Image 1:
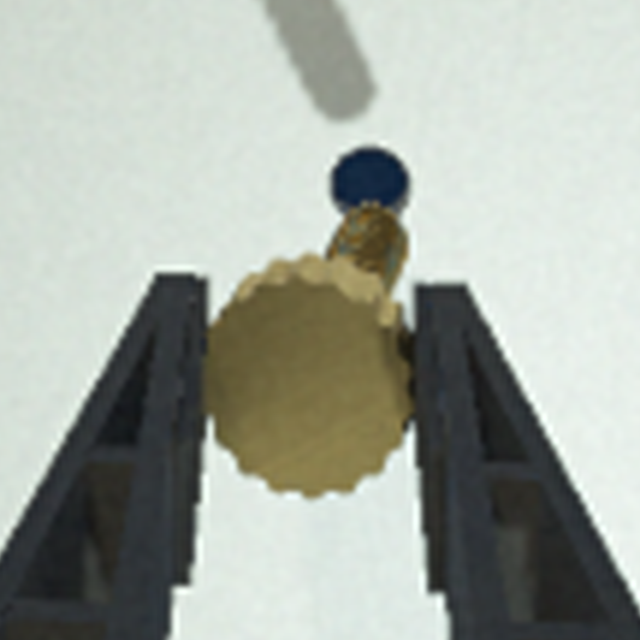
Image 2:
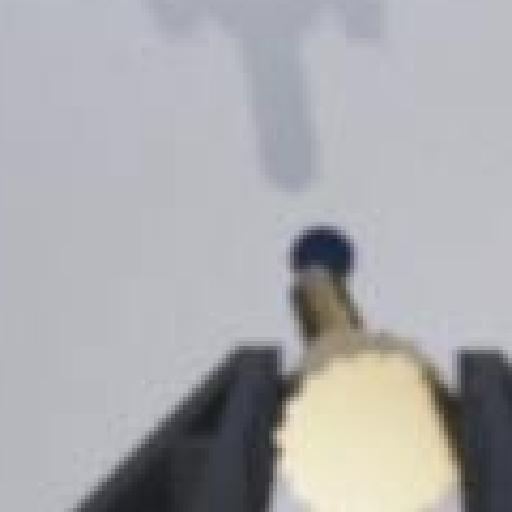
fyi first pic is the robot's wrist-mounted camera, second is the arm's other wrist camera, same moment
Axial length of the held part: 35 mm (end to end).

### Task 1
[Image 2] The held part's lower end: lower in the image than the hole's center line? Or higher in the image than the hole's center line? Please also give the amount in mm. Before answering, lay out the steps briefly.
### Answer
Leading end at (318, 294), hole at (322, 258)
Gap along the axis ≈ 13.6 mm
Pushed straight in, it lands at (322, 264)
Its miss has a component of 5.5 px down in the image
Scale that way ≈ 9.52 px/mm
Offset = 5.5 / 9.52 = 0.6 mm
Answer: Lower, 0.6 mm
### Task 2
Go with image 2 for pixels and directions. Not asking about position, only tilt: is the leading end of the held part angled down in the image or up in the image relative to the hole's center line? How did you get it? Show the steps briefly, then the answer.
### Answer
Leading end at (318, 294)
30 mm back along its center line: (364, 417)
If it were straight, that would be at (305, 382)
The difference has a component of 36.3 px down in the image
At about 12.31 px/mm, that's 36.3 / 12.31 = 2.9 mm
Its rear end leans asin(2.9 / 30) = 6° that way, so its leading end points up in the image
Answer: Up
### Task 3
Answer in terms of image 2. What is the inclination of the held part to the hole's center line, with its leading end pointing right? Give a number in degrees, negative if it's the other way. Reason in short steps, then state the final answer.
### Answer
Leading end at (318, 294)
30 mm back along its center line: (364, 417)
If it were straight, that would be at (305, 382)
The difference has a component of 58.3 px right
At about 12.67 px/mm, that's 58.3 / 12.67 = 4.6 mm
Its rear end leans asin(4.6 / 30) = 9° that way, so its leading end points left
Answer: -9
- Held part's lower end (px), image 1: (373, 241)
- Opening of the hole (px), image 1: (370, 186)
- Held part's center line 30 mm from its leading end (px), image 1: (315, 364)
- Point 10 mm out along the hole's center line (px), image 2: (319, 280)
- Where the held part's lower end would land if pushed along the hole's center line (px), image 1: (369, 180)
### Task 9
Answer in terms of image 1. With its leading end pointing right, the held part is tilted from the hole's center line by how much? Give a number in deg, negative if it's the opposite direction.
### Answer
9
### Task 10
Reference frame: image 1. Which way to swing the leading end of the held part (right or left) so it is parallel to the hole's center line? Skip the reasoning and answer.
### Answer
Left
